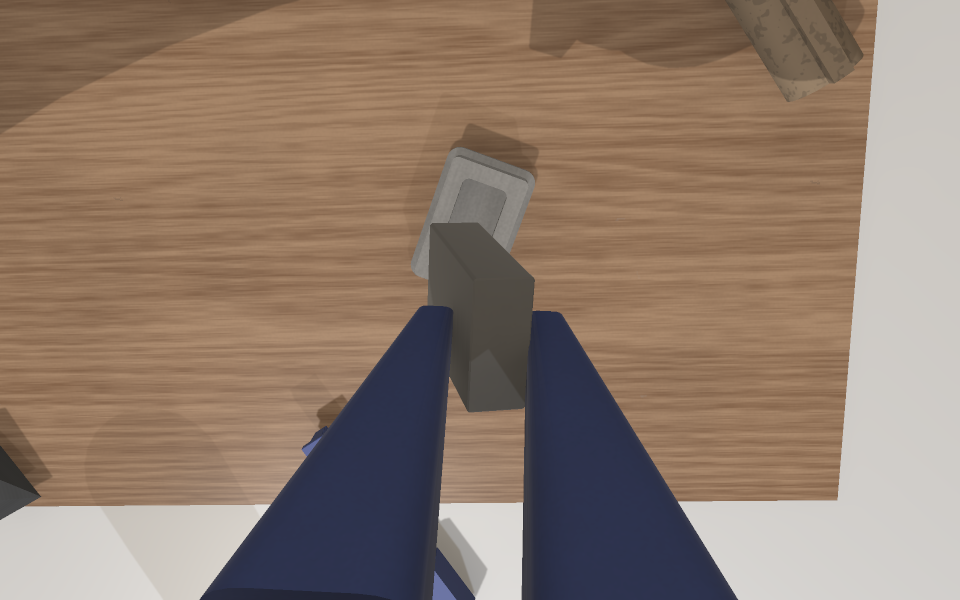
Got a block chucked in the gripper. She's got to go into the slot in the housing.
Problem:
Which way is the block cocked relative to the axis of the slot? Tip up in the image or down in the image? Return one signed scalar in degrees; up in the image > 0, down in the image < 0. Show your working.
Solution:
Tip at x=452, y=278
30 mm back along its center line: x=492, y=335
If it were straight, that would be at x=439, y=318
The difference has a component of 18.3 px down in the image
At about 5.97 px/mm, that's 18.3 / 5.97 = 3.1 mm
Its tail end leans asin(3.1 / 30) = 6° that way, so its tip points up in the image
Final answer: 6
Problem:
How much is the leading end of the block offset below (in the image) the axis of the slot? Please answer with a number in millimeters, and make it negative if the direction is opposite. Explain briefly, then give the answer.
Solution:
Tip at x=452, y=278, slot at x=470, y=229
Gap along the axis ≈ 62.2 mm
Pushed straight in, it lands at x=468, y=229
Its miss has a component of 0.6 px down in the image
Scale that way ≈ 3.69 px/mm
Offset = 0.6 / 3.69 = 0.2 mm
Final answer: 0.2
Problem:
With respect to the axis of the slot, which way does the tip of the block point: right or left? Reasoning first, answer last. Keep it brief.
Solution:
Tip at x=452, y=278
30 mm back along its center line: x=492, y=335
If it were straight, that would be at x=439, y=318
The difference has a component of 52.3 px right
At about 6.19 px/mm, that's 52.3 / 6.19 = 8.4 mm
Its tail end leans asin(8.4 / 30) = 16° that way, so its tip points left
Final answer: left
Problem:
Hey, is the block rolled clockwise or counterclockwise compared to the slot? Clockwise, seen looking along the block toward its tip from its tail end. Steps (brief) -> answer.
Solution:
Across its tip, its midline runs from x=428, y=279 to x=476, y=278
Matched to the slot, that would run from x=429, y=272 to x=475, y=285
So it's rolled about 17° counterclockwise
Final answer: counterclockwise
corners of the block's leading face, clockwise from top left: x=429, y=222, x=479, y=222, x=474, y=331, x=426, y=333
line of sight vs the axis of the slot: 9 degrees
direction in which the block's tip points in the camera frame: [-0.25, -0.33, 0.91]
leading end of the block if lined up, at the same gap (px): x=455, y=278
